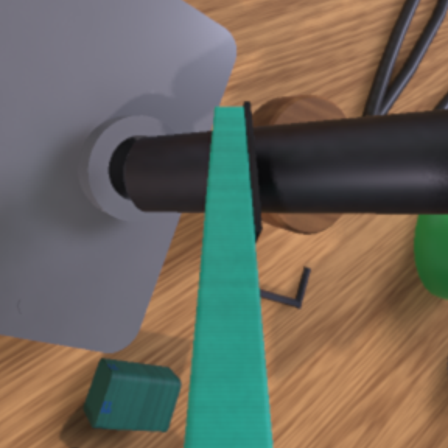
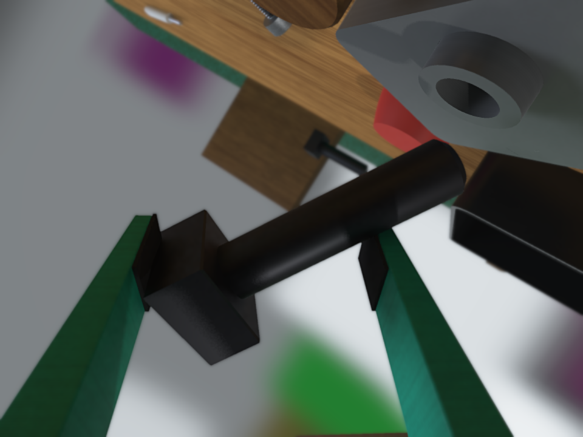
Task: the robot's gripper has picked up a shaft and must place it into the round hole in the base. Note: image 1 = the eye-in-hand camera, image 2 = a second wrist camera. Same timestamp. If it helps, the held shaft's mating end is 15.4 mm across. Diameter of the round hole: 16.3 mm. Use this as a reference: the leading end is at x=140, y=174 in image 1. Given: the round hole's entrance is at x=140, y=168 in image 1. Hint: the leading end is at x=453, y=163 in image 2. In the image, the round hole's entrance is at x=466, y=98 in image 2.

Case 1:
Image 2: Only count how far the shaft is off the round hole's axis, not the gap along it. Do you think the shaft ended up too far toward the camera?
No
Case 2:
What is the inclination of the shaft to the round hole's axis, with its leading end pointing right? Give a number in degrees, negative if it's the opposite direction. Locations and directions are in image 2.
31
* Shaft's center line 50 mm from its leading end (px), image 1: x=406, y=162
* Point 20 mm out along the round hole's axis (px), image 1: x=179, y=176
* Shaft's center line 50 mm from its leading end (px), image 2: x=274, y=251
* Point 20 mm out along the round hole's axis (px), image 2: x=420, y=169
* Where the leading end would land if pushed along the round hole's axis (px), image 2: x=485, y=113
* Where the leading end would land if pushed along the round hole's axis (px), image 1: x=115, y=168
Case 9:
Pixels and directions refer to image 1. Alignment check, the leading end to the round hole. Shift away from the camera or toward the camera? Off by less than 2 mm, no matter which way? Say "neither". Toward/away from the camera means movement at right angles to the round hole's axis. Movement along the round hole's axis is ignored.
Away
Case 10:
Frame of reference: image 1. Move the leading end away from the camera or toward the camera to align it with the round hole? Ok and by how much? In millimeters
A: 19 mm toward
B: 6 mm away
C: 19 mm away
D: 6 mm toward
B
